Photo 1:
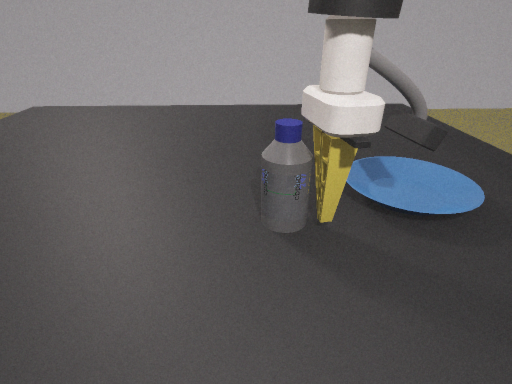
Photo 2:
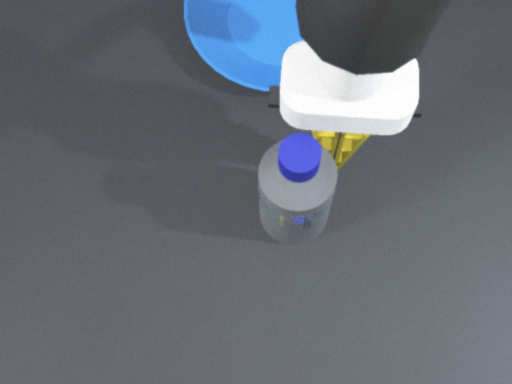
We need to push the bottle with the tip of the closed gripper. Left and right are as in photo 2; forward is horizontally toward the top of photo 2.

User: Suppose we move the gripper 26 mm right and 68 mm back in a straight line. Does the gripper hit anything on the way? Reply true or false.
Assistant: true
